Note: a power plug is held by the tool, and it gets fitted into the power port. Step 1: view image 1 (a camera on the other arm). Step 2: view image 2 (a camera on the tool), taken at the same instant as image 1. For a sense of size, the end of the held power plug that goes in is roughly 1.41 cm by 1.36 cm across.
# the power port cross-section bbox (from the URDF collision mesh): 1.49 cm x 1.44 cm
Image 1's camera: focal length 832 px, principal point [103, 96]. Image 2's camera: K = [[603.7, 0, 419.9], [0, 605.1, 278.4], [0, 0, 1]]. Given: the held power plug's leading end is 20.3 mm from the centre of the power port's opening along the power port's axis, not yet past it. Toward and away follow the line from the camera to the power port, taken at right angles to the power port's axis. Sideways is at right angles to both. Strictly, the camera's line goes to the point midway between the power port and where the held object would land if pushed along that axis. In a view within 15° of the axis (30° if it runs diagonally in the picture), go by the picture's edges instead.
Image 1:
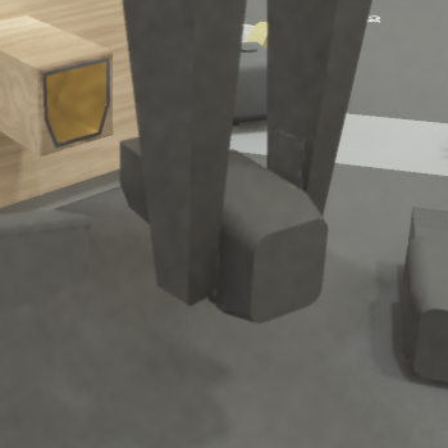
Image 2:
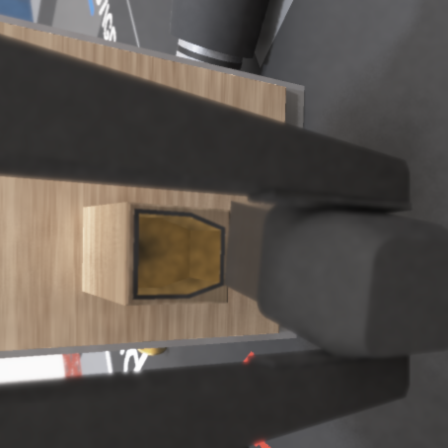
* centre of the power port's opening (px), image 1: [77, 103]
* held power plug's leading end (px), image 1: [150, 167]
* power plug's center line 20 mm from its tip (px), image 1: [211, 212]
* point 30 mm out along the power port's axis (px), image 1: [173, 153]
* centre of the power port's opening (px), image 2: [181, 255]
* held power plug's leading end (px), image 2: [267, 244]
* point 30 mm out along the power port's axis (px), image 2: [251, 261]
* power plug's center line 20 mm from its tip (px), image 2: [330, 266]
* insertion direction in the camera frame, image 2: [-0.65, -0.06, 0.76]
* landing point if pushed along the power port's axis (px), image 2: [219, 242]
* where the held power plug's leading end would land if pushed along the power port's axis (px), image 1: [88, 133]
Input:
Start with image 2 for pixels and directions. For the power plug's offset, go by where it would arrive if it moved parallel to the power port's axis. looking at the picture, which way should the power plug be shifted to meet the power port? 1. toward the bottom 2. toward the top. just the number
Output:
1
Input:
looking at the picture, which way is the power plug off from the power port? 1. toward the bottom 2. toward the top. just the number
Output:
2
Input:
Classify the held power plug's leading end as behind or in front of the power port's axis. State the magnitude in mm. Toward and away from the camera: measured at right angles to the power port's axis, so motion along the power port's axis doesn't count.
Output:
7.2 mm behind
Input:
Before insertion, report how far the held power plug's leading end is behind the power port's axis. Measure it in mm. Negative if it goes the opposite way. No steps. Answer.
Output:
7.2
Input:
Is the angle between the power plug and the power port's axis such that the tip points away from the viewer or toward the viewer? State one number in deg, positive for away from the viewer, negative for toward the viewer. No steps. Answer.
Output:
0
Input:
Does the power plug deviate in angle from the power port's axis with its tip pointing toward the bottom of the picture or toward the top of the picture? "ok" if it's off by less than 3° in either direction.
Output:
up
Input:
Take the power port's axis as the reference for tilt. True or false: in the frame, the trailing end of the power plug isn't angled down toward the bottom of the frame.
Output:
False
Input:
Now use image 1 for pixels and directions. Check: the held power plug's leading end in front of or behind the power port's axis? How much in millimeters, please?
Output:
6.4 mm behind
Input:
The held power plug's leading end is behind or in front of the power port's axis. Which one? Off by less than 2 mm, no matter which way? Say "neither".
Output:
behind
